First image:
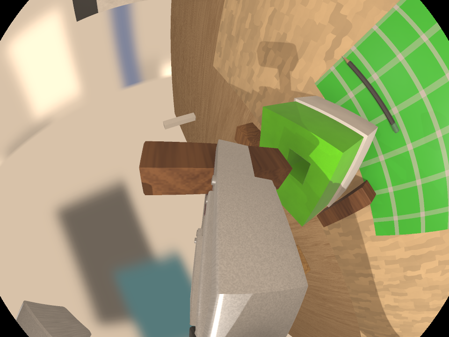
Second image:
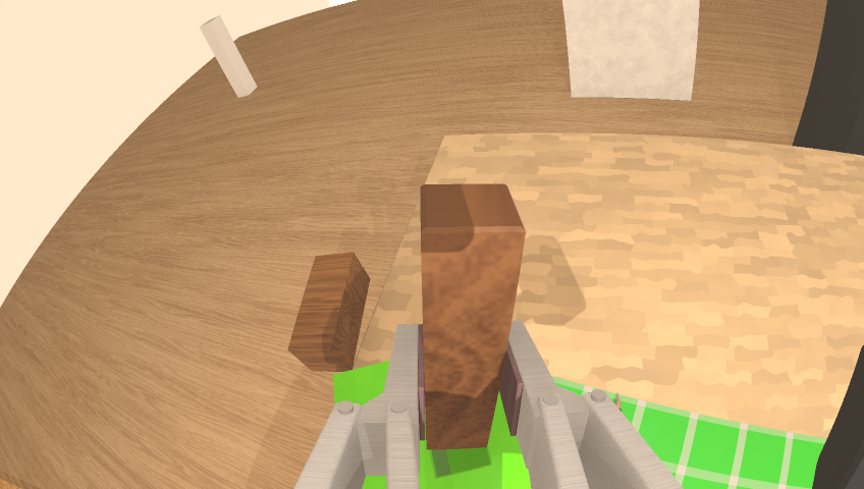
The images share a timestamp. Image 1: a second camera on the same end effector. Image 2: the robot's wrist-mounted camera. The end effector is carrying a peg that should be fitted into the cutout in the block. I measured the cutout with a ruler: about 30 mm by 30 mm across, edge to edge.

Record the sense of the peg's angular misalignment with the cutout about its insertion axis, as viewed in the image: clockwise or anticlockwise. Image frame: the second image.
clockwise

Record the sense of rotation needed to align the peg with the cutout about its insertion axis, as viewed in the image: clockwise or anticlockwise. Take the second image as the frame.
anticlockwise

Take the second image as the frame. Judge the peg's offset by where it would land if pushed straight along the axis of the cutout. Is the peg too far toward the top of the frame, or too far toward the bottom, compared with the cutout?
Too far toward the top

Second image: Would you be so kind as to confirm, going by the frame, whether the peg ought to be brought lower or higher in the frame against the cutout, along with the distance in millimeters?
Lower, 5.3 mm

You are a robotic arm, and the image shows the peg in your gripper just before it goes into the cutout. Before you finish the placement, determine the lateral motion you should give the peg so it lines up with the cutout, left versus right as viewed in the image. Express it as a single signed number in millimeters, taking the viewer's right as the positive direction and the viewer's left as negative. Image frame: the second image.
-3.5 mm

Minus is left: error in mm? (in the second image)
3.5 mm

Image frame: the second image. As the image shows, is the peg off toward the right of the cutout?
Yes

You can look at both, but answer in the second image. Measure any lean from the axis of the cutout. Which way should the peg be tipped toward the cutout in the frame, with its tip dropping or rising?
rising

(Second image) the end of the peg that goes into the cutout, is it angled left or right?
left

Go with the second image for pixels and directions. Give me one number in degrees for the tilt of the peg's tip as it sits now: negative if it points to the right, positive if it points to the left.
+14°

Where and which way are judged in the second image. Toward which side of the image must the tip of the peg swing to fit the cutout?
Right
